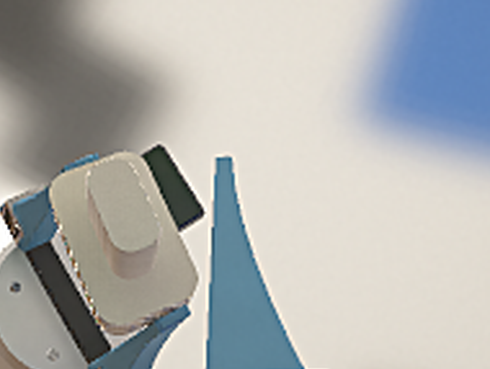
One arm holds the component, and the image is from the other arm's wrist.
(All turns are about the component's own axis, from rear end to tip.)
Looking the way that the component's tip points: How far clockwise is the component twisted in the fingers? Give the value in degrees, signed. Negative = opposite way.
-8
